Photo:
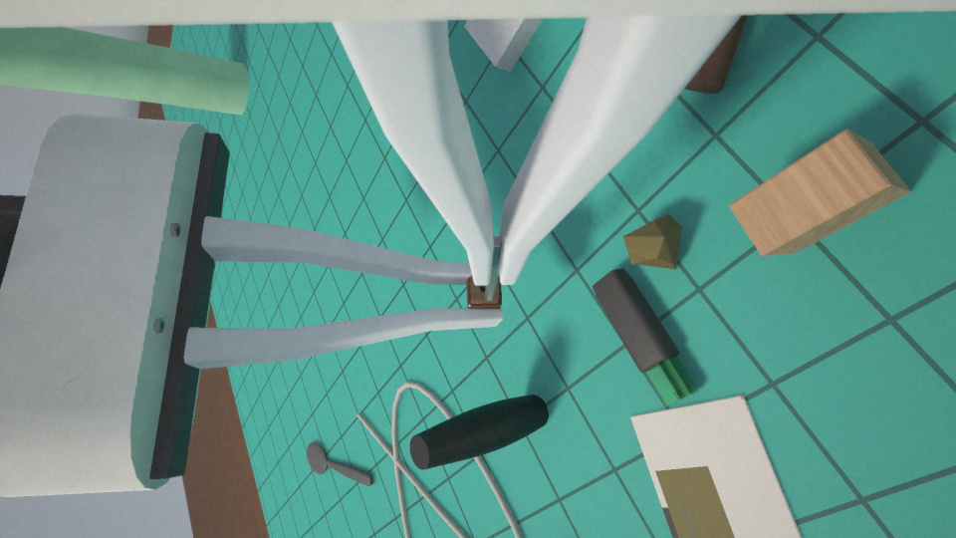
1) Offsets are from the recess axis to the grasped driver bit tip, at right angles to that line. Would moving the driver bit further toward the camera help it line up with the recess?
No

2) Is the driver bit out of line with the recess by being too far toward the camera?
Yes

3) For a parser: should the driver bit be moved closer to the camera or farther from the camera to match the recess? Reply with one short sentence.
It should be moved farther from the camera.

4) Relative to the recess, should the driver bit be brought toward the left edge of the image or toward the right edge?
It should be brought toward the left edge.
